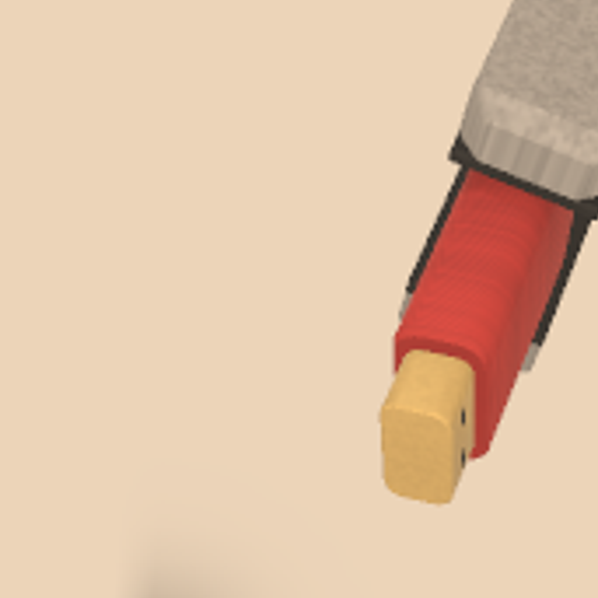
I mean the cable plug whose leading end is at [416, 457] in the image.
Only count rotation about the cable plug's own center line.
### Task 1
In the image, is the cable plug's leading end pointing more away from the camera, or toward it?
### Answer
Toward

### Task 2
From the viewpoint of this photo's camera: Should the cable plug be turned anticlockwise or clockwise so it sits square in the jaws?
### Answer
Clockwise

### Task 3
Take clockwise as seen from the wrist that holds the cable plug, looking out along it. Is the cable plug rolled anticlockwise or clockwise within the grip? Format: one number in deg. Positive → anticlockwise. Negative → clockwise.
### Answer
-15
